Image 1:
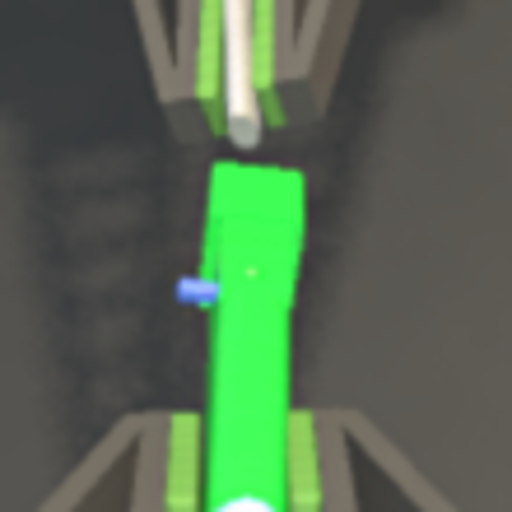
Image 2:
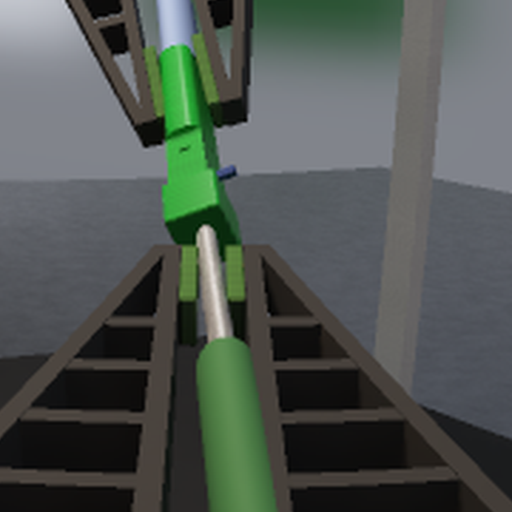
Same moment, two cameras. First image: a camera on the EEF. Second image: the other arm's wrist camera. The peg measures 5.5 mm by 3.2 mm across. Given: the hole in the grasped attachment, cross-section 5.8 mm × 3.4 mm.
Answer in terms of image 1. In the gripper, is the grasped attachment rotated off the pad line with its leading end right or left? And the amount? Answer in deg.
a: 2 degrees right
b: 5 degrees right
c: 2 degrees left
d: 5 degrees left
a

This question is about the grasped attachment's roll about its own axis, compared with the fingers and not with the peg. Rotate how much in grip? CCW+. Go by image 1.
+8°

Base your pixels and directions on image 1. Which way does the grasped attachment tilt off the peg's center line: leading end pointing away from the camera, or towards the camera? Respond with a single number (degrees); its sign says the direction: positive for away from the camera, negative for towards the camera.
+16

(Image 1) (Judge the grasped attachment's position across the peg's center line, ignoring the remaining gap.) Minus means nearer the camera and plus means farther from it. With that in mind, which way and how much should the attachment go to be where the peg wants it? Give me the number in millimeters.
-3.2 mm

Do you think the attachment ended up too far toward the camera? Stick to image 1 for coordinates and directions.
No

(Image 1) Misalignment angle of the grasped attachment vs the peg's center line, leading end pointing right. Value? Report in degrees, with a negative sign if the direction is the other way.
+2

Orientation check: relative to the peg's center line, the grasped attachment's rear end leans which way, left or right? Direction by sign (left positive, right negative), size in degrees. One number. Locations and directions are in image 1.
+2

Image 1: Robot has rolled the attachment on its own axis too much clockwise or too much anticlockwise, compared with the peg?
clockwise

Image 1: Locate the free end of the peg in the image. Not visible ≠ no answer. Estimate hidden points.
x=243, y=130

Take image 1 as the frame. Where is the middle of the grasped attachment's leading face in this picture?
x=251, y=214

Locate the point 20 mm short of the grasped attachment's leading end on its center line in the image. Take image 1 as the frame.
x=248, y=317

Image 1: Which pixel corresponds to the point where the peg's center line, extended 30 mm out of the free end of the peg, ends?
x=252, y=340

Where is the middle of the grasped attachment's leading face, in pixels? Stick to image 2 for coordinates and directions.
x=204, y=239

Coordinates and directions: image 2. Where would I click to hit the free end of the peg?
x=206, y=242

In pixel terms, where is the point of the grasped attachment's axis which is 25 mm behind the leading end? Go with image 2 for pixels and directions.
x=194, y=157

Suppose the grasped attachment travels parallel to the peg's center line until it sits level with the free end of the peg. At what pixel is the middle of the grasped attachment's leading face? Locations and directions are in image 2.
x=207, y=261

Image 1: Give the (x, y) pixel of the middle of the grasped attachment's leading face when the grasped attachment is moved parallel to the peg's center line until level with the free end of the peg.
x=248, y=150
